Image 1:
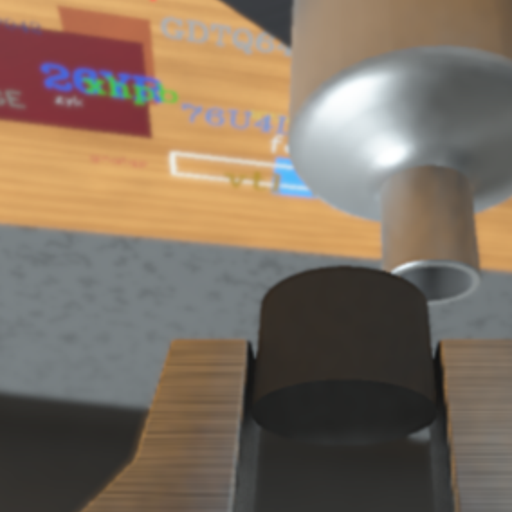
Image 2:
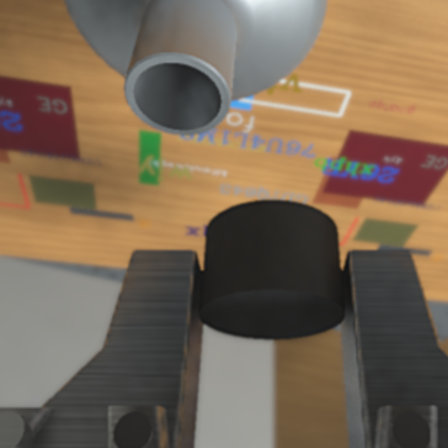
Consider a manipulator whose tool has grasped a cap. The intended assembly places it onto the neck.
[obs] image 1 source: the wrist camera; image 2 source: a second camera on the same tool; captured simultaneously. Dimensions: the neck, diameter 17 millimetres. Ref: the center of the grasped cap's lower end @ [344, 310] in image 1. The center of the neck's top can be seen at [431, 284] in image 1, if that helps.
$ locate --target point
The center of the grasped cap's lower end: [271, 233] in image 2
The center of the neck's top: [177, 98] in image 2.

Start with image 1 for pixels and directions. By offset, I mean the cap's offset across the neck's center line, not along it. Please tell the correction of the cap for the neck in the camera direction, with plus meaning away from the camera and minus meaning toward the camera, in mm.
+20.0 mm
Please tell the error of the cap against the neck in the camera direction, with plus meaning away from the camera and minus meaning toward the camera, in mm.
-20.0 mm
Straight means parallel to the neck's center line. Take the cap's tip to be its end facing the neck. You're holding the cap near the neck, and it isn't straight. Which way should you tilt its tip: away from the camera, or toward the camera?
toward
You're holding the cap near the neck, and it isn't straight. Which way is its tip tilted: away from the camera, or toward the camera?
away
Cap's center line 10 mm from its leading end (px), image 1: [344, 378]
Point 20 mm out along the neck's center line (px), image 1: [440, 398]
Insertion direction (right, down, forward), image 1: [0.00, -0.89, 0.45]
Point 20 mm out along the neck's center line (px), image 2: [160, 196]
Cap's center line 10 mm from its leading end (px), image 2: [271, 288]
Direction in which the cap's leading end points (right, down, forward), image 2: [0.00, -0.84, 0.54]
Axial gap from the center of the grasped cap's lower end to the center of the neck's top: 13.1 mm
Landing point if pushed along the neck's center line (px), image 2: [272, 176]
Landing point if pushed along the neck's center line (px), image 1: [344, 228]
